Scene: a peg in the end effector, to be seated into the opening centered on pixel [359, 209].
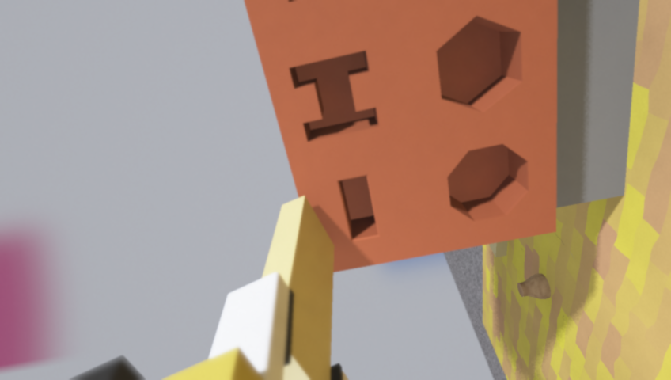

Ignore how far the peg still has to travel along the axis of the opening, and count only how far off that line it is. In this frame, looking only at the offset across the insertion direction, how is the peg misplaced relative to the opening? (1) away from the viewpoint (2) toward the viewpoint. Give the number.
1
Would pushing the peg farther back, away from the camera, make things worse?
Yes
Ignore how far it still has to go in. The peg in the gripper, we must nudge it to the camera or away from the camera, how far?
To the camera, 6.6 mm.
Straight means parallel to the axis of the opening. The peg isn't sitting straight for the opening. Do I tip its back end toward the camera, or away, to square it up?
Toward
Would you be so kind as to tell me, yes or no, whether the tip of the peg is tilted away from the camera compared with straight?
No
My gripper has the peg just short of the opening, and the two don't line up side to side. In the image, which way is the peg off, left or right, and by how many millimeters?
Left, 21.4 mm
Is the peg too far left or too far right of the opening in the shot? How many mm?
Left, 21.4 mm
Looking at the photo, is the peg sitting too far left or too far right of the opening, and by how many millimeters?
Too far left, 21.4 mm
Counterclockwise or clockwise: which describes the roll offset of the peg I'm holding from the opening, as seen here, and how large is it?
Counterclockwise, 13°.
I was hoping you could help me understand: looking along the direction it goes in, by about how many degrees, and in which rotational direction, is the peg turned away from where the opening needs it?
13° counterclockwise
